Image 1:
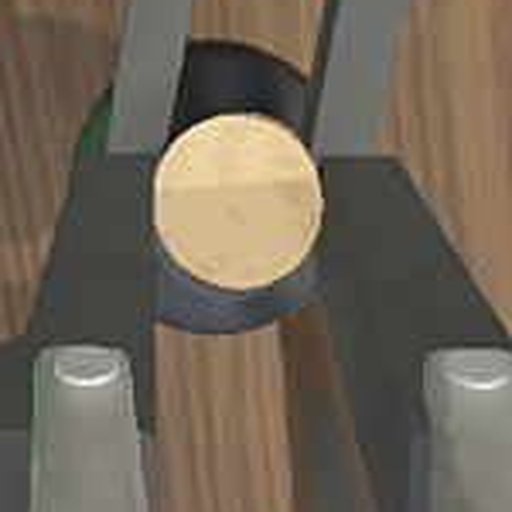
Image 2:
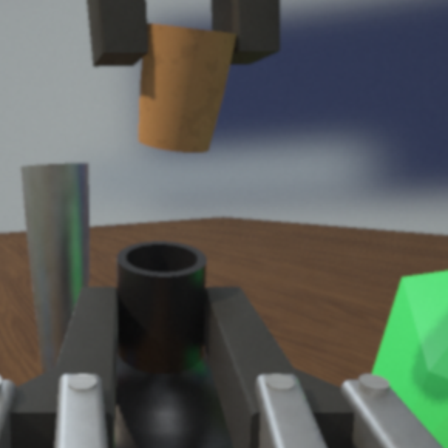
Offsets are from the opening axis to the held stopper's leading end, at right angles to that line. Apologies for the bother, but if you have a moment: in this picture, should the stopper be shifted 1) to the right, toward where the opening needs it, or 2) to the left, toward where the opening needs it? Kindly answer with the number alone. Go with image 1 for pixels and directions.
2
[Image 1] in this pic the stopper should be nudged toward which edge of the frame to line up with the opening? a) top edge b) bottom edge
b
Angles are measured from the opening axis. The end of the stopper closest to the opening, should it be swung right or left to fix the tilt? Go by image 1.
It should be swung left.
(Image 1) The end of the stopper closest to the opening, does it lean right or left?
It leans right.
